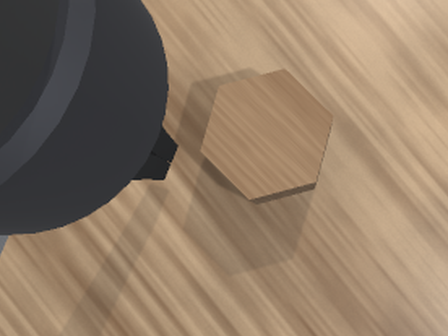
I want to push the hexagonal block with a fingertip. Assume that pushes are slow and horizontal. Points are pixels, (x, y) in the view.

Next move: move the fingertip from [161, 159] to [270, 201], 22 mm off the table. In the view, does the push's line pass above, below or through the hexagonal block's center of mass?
Below it

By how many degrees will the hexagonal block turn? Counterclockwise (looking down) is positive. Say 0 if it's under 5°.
47
